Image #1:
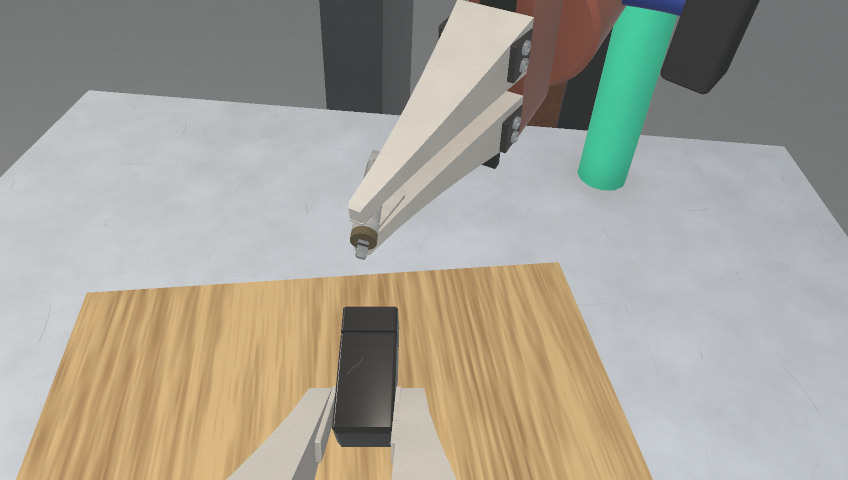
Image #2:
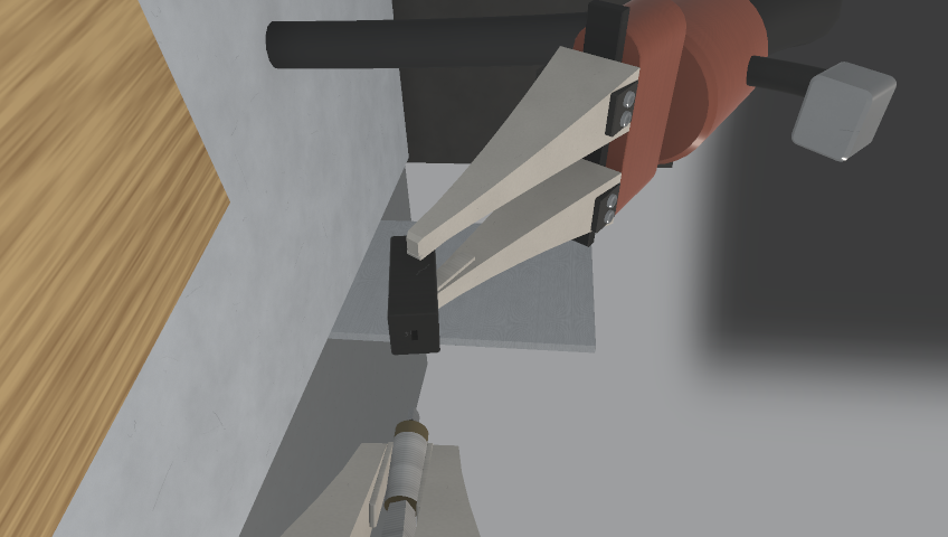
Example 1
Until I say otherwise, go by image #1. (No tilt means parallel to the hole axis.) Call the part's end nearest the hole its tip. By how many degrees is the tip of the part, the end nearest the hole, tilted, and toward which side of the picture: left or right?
3° to the left
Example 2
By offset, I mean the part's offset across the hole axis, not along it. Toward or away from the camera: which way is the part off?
Away from the camera
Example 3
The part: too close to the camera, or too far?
Too far
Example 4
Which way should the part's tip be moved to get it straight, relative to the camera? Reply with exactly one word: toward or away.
away
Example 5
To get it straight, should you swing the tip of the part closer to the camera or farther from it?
farther
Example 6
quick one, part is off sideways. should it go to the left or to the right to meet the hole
to the right
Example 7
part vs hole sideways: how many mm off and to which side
4.9 mm, left
